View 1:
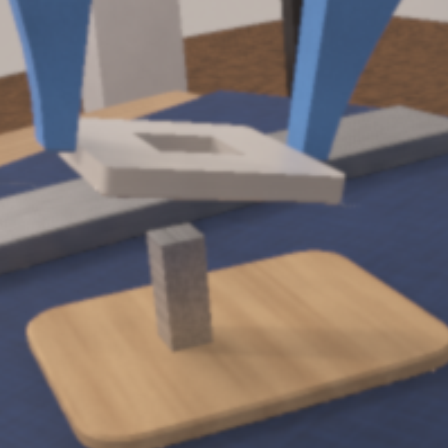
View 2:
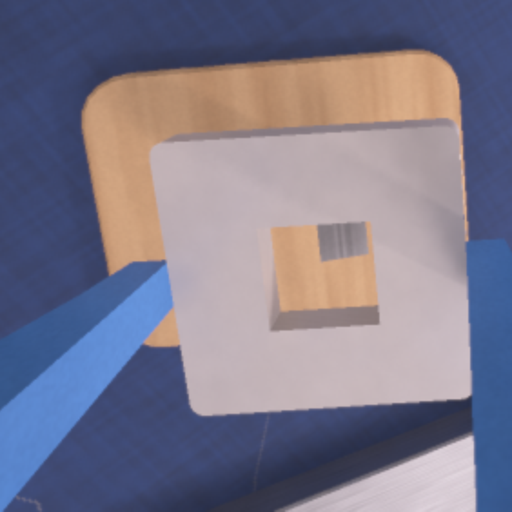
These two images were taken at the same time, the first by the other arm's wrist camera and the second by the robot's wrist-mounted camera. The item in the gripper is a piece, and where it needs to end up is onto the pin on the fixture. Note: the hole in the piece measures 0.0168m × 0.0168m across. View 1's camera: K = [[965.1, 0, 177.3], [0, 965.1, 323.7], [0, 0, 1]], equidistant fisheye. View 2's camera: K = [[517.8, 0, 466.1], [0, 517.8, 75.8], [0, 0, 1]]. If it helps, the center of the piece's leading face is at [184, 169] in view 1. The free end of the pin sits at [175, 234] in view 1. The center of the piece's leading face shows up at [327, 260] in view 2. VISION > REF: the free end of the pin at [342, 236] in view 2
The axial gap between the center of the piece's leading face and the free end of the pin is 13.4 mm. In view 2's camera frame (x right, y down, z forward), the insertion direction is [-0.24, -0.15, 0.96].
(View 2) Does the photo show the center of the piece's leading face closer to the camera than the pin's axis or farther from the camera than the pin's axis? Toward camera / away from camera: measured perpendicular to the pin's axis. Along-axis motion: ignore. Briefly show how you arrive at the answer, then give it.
View 2: leading end at [327, 260], pin at [342, 236]
View 1: leading end at [184, 169], pin at [175, 234]
Let g be the gap along the axis, d the offset away from view 2's camera, and s the offset to the right in view 2
s ≈ -2.5 mm
In view 2 it looks 3.4 mm out along the axis: 0.43 g + 0.9 d + 0.03 s = 3.4
In view 1 it looks 11.9 mm out along the axis: 0.94 g + 0.34 d - 0.07 s = 11.9
Solving: g = 13.4 mm, d = -2.5 mm
=> Closer

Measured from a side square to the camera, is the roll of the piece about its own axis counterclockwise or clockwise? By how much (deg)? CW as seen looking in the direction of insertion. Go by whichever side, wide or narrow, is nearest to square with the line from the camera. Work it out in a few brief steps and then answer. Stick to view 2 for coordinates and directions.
Across its leading end, its midline runs from [187, 268] to [466, 251]
Square to the camera, that would run from [195, 204] to [453, 313]
So it's rolled about 29° counterclockwise
=> 29° counterclockwise

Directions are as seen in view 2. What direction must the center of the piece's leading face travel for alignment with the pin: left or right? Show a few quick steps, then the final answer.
Leading end at [327, 260], pin at [342, 236]
Gap along the axis ≈ 13.4 mm
Pushed straight on, it lands at [329, 224]
Its miss has a component of 13.9 px left
Scale that way ≈ 5.59 px/mm
Offset = 13.9 / 5.59 = 2.5 mm
=> Right

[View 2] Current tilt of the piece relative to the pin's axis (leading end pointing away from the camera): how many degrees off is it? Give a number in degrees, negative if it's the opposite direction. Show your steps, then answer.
Leading end at [327, 260]
10 mm back along its center line: [310, 297]
If it were straight, that would be at [325, 295]
The difference has a component of 1.7 px farther from the camera
At about 6.63 px/mm, that's 1.7 / 6.63 = 0.3 mm
Its back end leans asin(0.3 / 10) = 2° that way, so its leading end points closer to the camera
=> -2

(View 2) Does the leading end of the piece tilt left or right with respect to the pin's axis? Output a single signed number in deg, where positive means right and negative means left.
12

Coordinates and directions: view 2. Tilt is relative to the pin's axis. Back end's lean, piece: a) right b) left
b
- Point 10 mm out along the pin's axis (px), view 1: [170, 185]
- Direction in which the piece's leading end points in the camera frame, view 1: [-0.11, 0.93, 0.36]
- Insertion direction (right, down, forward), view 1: [0.09, 0.90, 0.43]
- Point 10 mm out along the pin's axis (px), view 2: [343, 262]
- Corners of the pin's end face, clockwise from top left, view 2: [315, 217], [364, 210], [368, 254], [320, 262]
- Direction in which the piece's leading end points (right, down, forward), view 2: [-0.02, -0.17, 0.99]
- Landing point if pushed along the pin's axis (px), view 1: [190, 236]
